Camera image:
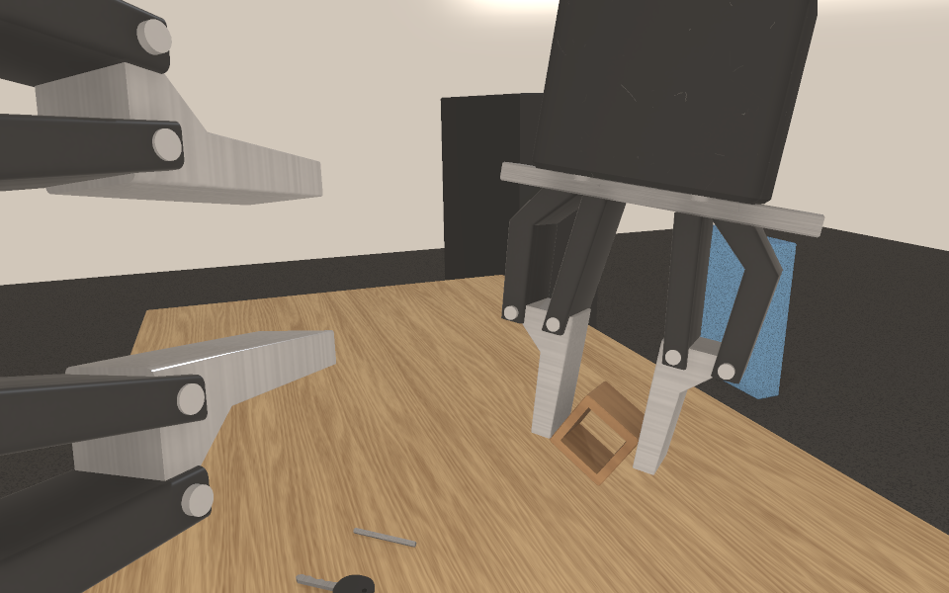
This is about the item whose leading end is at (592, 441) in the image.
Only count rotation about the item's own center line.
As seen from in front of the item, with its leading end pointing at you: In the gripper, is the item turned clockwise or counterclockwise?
clockwise
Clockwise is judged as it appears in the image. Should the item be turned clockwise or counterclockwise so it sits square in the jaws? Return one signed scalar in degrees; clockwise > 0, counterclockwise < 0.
-26.3
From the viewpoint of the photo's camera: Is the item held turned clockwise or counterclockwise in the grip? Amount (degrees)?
clockwise, 26.3 deg
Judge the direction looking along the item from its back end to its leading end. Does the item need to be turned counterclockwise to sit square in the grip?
no
